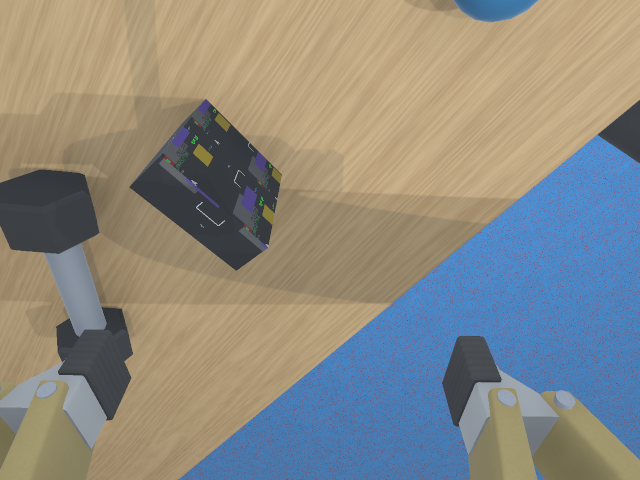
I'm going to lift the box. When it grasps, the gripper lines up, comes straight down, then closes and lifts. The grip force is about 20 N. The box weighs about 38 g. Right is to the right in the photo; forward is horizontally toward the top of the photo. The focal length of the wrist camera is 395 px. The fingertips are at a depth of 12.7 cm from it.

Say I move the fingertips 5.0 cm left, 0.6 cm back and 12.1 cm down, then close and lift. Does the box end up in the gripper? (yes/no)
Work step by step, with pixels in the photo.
Open fingertips: (125, 188) and (307, 191)
Their height above the table: 5.4 cm
Way in: clear.
The fingers overlap it by 3.2 cm from their tips.
Width at the pads: 5.5 cm
Once gripped, the pads press on it head-on.
Weight: about 38 g
Center of mass: (220, 179), 0.2 cm horizontally from the middle of where it's gripped
The pads can hold that.
Answer: yes
